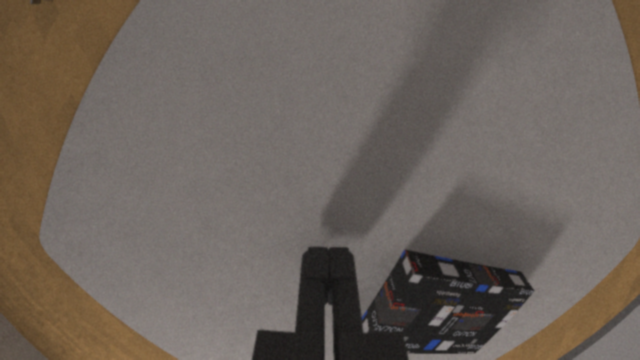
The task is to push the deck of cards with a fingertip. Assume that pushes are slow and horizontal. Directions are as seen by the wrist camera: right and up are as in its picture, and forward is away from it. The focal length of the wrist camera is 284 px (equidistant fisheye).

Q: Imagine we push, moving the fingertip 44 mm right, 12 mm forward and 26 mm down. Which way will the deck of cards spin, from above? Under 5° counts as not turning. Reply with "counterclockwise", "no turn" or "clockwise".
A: no turn
